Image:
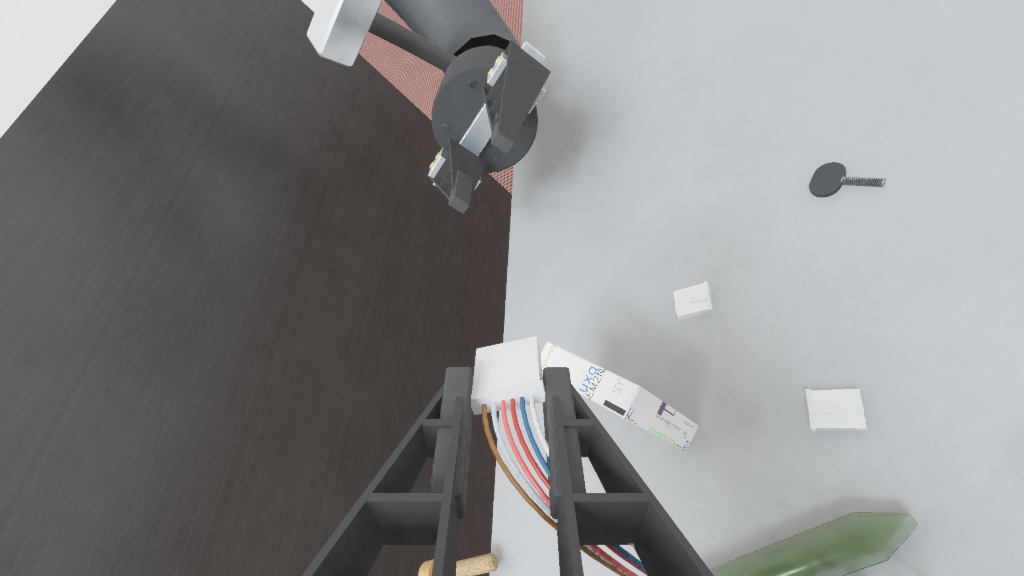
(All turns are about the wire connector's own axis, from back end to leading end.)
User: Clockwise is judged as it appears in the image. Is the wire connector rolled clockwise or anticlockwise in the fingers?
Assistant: anticlockwise
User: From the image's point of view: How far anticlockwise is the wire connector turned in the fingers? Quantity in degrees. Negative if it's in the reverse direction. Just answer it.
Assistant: +15.4
